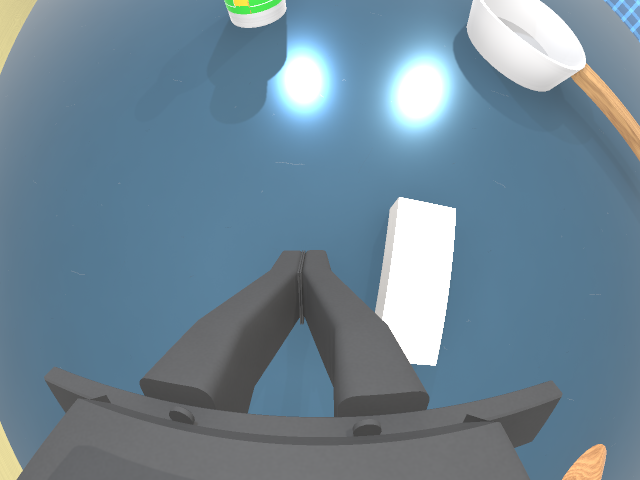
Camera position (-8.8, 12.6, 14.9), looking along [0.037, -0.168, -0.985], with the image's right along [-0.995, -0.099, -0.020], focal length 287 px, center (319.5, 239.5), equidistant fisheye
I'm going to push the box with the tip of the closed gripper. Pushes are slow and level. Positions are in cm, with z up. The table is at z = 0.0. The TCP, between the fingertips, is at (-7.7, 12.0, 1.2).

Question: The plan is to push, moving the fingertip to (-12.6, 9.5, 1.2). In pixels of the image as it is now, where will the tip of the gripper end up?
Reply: (406, 232)

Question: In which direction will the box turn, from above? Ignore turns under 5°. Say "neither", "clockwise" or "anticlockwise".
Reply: clockwise
